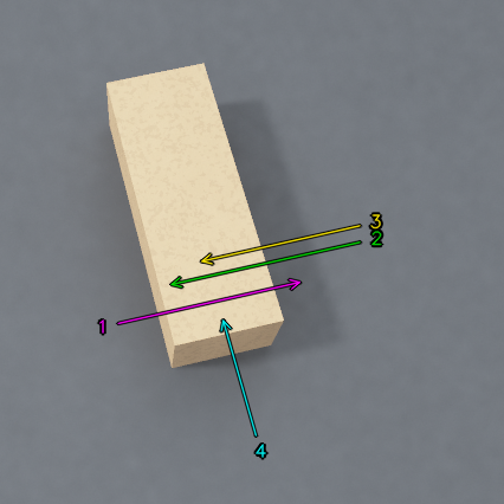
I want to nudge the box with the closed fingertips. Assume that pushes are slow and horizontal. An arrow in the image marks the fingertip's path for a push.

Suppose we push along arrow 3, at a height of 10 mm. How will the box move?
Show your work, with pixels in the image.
The push goes from (359, 225) to (202, 261).
In the image, it goes mostly left.
The center of mass is at (188, 213). Projected to the push's height, it's at (187, 219).
The push's line passes below the center of mass.
Pushing left, below the center of mass, turns it clockwise.
Answer: It slides, and turns clockwise by about 25° (seen from above).
